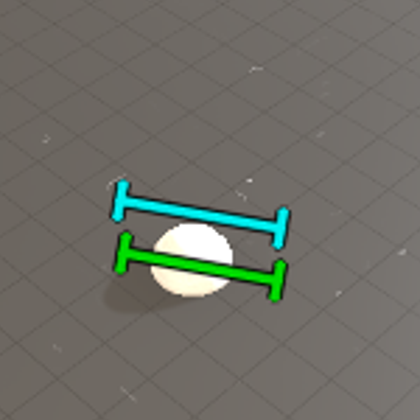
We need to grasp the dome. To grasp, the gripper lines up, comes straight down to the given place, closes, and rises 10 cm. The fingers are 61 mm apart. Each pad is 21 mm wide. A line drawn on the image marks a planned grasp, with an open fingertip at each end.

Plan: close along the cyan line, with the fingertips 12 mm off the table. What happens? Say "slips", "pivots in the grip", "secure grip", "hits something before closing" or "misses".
slips
